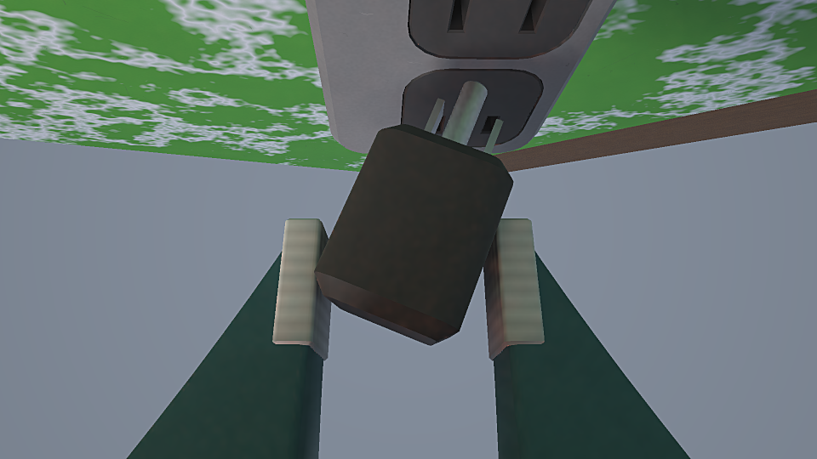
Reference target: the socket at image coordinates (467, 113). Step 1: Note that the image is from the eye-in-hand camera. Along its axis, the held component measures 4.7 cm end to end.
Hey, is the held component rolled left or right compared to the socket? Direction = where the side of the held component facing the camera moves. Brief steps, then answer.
Across its tip, its midline runs from [439, 91] to [506, 115]
Matched to the socket, that would run from [439, 90] to [505, 115]
So it's rolled about 2° left
So: Left
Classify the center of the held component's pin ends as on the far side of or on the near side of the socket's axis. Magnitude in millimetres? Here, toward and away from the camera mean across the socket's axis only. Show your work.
Tip at [472, 103], socket at [467, 113]
Gap along the axis ≈ 5.4 mm
Pushed straight in, it lands at [470, 80]
Its miss has a component of 32.6 px to the near side
Scale that way ≈ 2.61 px/mm
Offset = 32.6 / 2.61 = 12.5 mm
So: 12.5 mm to the near side
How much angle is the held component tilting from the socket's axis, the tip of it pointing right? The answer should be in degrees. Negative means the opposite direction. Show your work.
Tip at [472, 103]
30 mm back along its center line: [417, 238]
If it were straight, that would be at [484, 247]
The difference has a component of 66.6 px left
At about 5.49 px/mm, that's 66.6 / 5.49 = 12.1 mm
Its tail end leans asin(12.1 / 30) = 24° that way, so its tip points right
So: 24
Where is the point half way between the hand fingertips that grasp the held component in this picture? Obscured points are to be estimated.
[408, 236]
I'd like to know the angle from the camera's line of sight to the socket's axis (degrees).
59
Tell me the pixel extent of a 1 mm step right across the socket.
4.4
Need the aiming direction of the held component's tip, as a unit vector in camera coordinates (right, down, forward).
[0.37, -0.90, 0.24]
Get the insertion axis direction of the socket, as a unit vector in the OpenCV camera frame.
[-0.03, -0.95, 0.32]
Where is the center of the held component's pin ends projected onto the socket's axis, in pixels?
[468, 134]
